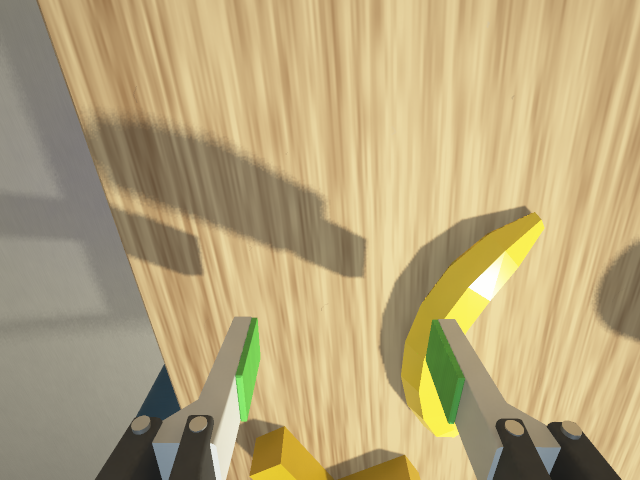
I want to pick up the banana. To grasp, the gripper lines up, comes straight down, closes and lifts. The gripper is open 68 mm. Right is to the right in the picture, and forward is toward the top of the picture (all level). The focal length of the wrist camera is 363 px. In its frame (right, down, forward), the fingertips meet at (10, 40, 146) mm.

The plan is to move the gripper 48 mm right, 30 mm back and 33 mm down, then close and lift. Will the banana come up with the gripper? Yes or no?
Yes
